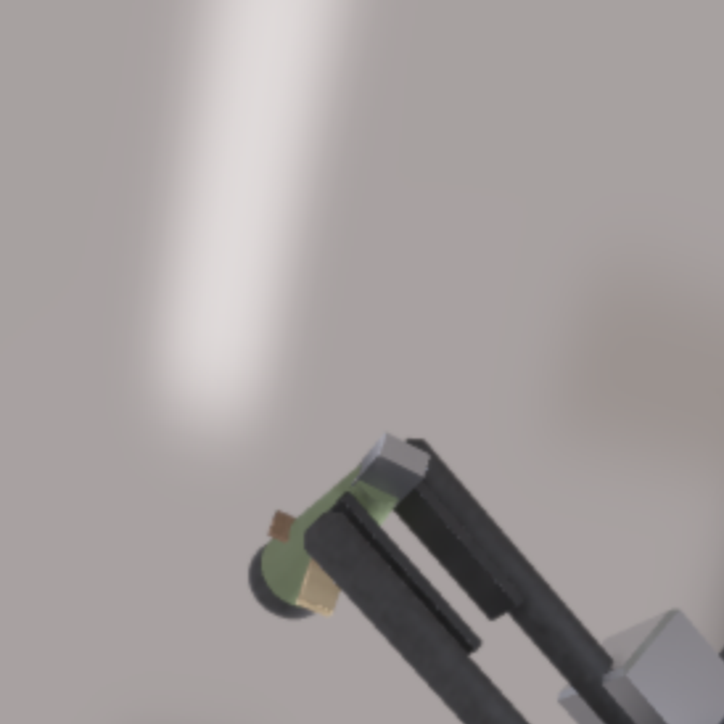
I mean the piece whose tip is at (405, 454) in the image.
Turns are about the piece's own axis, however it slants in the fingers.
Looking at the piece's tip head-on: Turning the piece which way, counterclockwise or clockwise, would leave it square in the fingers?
Clockwise
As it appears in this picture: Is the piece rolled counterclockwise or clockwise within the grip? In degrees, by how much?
Counterclockwise, 26°
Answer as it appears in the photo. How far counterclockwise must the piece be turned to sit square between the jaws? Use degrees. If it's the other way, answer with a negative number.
-26
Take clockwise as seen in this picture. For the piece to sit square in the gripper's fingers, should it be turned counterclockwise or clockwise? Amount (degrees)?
Clockwise, 26°
